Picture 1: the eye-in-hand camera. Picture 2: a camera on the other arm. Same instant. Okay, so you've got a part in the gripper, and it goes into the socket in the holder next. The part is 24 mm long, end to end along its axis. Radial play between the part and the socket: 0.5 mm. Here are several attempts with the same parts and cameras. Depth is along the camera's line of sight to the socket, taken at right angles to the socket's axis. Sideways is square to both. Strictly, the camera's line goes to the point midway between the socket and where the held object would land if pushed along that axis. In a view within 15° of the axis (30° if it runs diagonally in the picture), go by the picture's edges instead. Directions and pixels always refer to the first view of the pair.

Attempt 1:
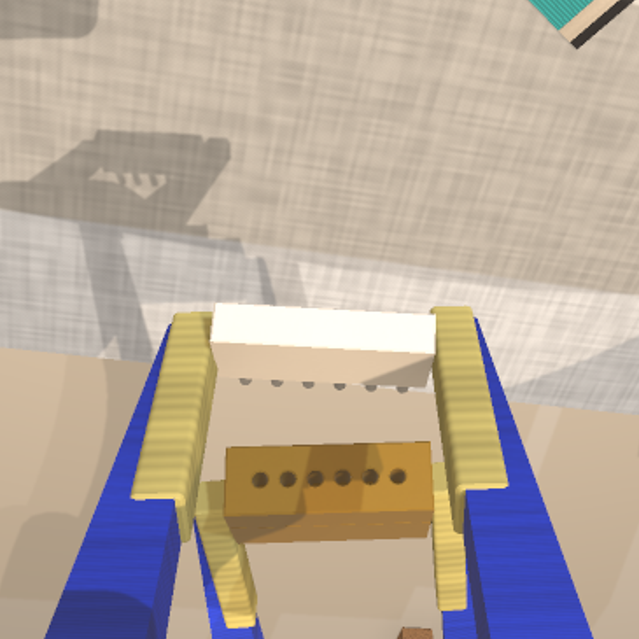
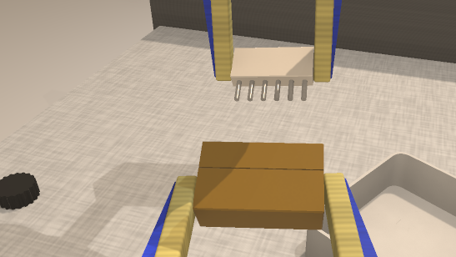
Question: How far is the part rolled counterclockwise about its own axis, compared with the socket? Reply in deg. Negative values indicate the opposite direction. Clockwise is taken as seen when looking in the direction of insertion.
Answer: -4

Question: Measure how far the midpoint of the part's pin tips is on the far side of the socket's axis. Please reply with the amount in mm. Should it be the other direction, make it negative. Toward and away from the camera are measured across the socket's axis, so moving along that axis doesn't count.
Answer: 7.5

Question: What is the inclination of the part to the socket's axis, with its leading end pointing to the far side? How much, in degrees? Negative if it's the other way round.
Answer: 2

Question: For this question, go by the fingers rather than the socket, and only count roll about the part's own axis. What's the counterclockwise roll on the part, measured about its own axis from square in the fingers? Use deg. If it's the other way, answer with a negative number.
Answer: -4

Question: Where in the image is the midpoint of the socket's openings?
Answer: (328, 477)

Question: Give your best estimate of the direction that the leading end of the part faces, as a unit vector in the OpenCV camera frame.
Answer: [-0.06, 0.42, 0.90]

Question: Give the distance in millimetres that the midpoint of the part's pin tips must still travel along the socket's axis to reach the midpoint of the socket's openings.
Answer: 28.4 mm

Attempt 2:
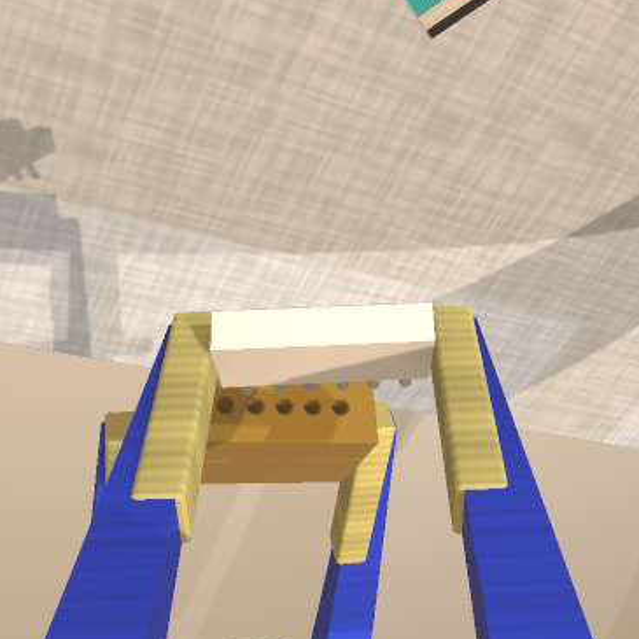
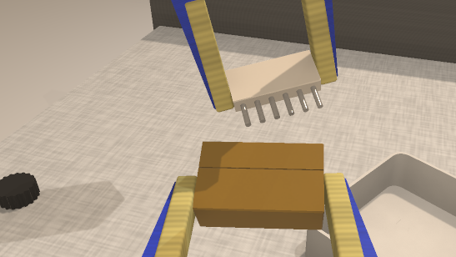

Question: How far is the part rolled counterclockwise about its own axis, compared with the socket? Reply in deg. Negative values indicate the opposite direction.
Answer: -3

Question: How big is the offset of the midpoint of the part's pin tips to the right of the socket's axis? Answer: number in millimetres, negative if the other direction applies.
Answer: 6.4

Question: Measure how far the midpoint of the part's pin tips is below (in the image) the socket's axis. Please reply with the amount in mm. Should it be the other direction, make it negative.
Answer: 1.1

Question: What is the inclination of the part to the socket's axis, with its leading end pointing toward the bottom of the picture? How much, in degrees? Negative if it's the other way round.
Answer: -3

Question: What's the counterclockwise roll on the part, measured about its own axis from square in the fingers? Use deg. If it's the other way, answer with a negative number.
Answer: 1

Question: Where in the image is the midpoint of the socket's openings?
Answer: (270, 405)

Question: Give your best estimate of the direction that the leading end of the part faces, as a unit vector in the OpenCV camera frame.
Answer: [-0.03, 0.45, 0.89]

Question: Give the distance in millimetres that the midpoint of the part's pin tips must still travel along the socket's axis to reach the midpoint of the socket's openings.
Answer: 13.9 mm

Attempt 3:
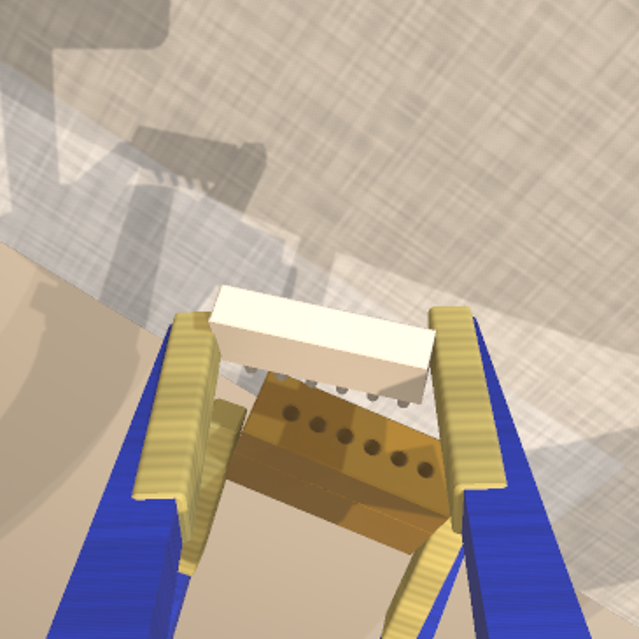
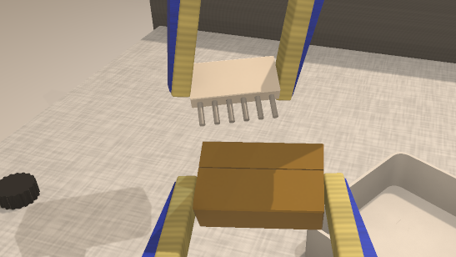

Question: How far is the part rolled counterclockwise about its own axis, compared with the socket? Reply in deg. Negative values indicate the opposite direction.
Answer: 6

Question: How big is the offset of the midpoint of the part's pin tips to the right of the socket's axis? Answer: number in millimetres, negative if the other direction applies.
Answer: -9.3

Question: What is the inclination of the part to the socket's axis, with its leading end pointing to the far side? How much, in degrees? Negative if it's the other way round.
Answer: 11

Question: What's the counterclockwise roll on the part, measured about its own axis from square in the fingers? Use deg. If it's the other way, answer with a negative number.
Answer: -15

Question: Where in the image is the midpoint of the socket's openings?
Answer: (358, 440)

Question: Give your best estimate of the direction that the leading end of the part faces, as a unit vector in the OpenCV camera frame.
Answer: [-0.03, 0.45, 0.89]

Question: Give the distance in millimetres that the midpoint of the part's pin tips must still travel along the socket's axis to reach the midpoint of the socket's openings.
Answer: 13.1 mm

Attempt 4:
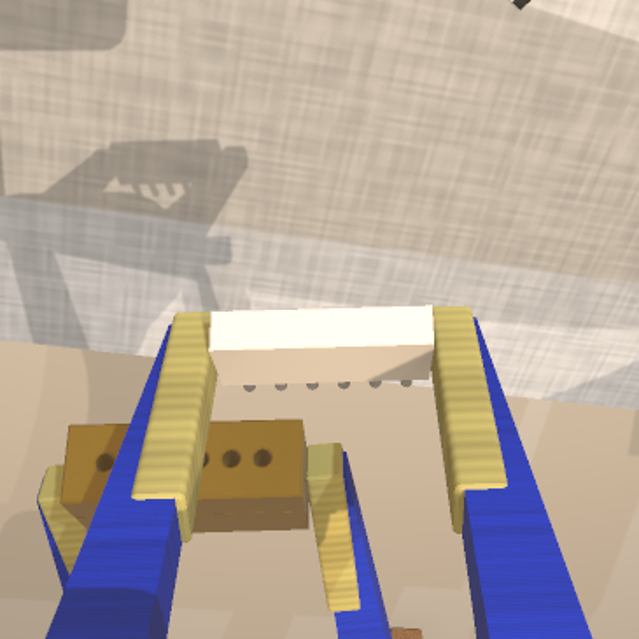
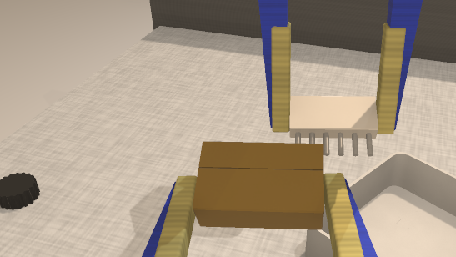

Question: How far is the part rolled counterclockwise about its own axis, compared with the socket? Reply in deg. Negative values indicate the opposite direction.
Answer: 0

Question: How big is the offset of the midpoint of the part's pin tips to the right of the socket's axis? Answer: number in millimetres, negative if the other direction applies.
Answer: 25.6

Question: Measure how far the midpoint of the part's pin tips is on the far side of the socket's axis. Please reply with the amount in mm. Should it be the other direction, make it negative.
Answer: 3.1

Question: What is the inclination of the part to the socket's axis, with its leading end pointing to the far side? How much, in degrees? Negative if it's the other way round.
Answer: 1

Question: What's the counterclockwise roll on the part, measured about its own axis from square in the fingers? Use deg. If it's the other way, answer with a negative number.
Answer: 0

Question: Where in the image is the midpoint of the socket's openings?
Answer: (183, 459)

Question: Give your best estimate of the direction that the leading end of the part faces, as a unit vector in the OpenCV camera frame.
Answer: [-0.02, 0.43, 0.90]

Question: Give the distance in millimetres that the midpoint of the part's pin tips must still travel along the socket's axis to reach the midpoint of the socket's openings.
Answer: 6.2 mm
